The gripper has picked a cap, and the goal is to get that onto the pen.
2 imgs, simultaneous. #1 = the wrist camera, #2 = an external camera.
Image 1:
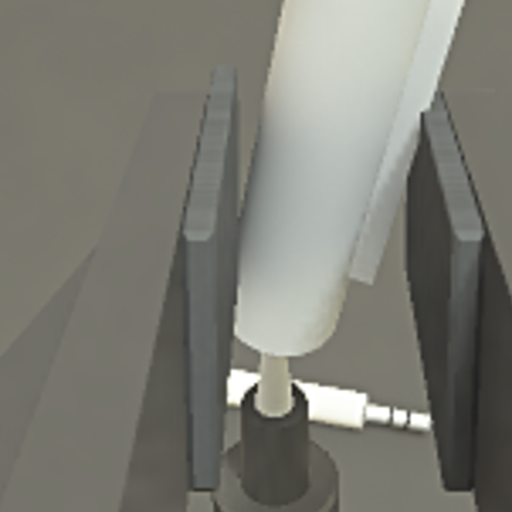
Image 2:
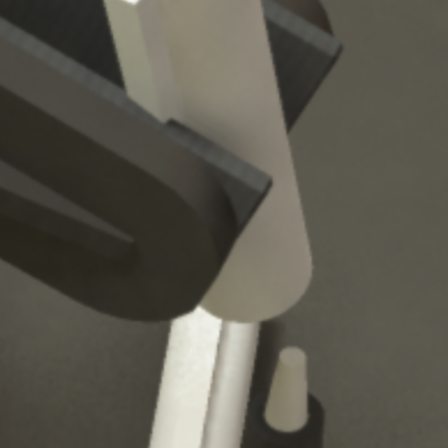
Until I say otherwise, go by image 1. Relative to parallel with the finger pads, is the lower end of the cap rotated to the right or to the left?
left

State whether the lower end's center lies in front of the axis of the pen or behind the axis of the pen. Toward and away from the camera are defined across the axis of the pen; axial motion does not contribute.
in front

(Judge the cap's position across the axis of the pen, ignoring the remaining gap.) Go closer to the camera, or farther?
Farther.

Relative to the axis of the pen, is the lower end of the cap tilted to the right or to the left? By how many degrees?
left, 9°

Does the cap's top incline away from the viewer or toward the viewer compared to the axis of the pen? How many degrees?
toward, 9°
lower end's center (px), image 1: [279, 310]
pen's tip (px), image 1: [273, 349]
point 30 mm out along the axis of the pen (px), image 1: [270, 132]
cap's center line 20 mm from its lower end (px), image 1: [312, 181]
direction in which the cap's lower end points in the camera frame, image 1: [-0.16, 0.65, 0.74]
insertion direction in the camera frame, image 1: [0.00, 0.77, 0.64]
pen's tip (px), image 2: [292, 356]
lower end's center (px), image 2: [250, 274]
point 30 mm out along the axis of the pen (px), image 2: [316, 139]
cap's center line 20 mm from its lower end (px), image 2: [221, 143]
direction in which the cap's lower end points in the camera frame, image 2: [0.18, 0.52, 0.83]
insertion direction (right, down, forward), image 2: [-0.02, 0.61, 0.79]
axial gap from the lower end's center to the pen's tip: 10.6 mm
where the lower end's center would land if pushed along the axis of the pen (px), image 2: [243, 348]
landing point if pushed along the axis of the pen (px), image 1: [280, 381]

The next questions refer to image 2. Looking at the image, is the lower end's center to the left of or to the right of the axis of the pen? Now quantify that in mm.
left, 4.8 mm

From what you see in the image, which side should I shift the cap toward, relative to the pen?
The right
